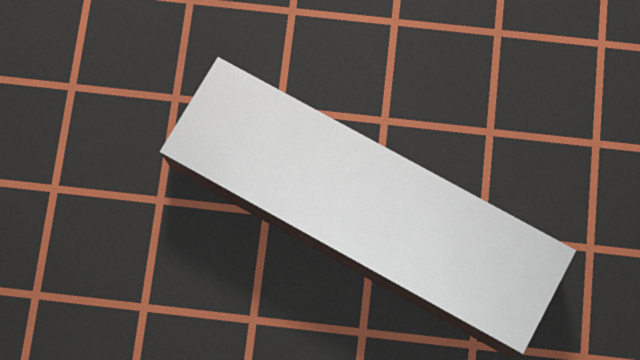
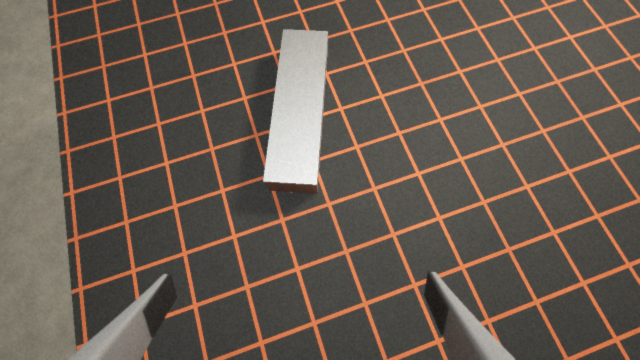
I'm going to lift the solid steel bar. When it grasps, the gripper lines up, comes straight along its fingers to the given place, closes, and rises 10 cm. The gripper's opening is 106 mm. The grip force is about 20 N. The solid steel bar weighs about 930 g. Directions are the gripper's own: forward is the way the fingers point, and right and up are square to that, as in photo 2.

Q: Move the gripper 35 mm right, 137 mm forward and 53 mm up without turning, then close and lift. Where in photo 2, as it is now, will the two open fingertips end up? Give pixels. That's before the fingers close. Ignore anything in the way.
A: [285, 106] and [421, 104]

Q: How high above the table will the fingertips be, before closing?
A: 15 mm

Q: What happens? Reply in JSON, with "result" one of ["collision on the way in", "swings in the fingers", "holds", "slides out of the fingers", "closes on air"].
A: {"result": "collision on the way in"}

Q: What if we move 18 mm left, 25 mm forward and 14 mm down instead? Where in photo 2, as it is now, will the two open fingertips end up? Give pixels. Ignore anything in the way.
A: [167, 271] and [372, 269]

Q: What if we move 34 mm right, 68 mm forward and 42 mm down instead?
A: [281, 261] and [435, 260]

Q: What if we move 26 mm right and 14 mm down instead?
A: [238, 309] and [480, 307]

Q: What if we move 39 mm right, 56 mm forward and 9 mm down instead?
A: [283, 231] and [457, 229]
